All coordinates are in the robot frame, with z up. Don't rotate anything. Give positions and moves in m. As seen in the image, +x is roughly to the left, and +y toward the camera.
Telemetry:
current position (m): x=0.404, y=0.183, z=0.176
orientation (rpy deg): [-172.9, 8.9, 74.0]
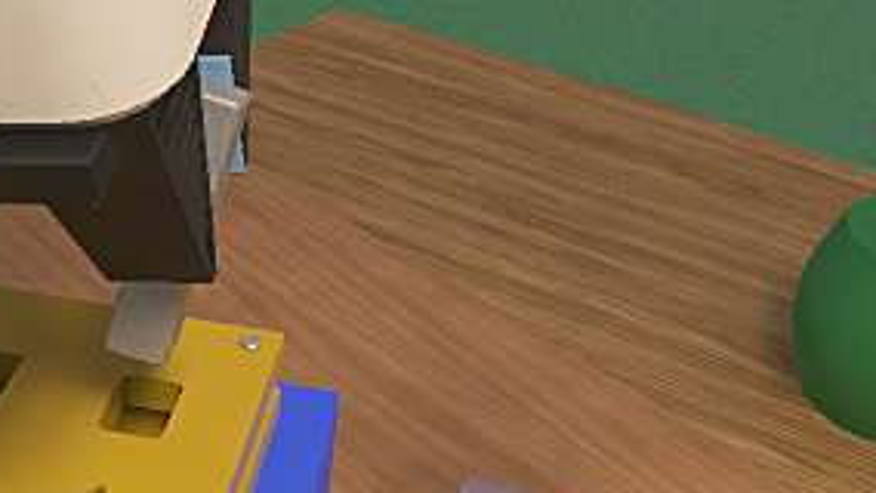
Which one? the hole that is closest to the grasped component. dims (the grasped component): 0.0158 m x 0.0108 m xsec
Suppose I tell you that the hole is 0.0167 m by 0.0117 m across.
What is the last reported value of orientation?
[-172.9, 8.9, 74.0]

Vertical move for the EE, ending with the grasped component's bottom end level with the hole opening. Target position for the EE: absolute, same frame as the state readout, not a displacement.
x=0.404, y=0.183, z=0.162
